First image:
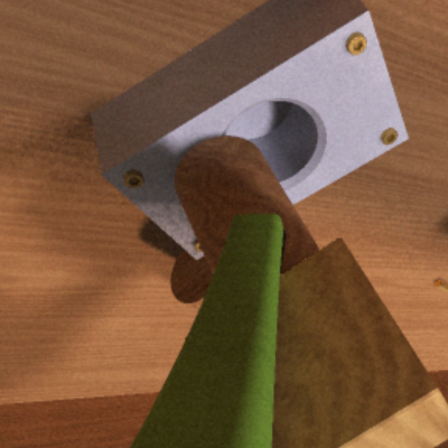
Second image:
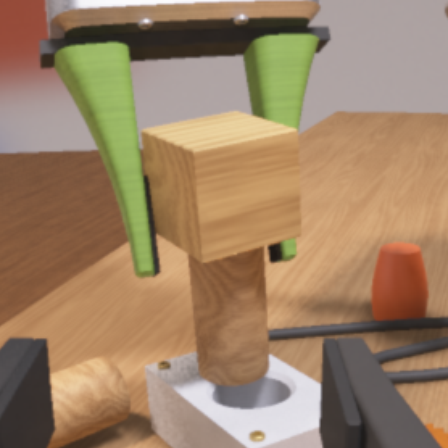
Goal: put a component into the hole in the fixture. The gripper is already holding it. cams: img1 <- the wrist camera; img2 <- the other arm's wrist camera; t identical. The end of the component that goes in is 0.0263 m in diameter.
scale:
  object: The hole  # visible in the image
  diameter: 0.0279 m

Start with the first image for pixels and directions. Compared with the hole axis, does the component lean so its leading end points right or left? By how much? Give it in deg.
Left, 5°

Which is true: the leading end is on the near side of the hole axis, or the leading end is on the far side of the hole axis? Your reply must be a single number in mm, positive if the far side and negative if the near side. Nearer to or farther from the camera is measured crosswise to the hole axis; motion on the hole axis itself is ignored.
0.5

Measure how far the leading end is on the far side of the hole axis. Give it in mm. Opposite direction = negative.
0.5

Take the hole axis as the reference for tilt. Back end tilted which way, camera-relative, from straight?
Away from the camera.

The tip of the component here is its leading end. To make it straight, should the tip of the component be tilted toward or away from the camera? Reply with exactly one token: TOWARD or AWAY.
AWAY

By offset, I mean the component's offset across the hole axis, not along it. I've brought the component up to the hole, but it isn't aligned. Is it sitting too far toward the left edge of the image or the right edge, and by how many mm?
The left edge, 16.5 mm

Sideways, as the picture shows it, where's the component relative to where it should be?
Too far left
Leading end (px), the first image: (221, 176)
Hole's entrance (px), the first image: (273, 150)
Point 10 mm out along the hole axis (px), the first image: (284, 172)
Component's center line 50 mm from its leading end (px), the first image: (291, 311)
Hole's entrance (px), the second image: (251, 388)
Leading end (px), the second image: (234, 367)
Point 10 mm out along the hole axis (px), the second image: (249, 362)
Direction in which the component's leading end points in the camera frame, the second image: [0.06, 0.89, 0.46]
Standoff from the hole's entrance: 1.5 mm
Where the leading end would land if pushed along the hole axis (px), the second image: (234, 370)
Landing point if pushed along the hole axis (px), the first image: (219, 173)

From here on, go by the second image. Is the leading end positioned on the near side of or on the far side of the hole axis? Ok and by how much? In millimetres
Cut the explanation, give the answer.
Far side, 15.5 mm

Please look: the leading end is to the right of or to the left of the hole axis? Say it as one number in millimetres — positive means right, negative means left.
-5.7

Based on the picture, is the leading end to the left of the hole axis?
Yes
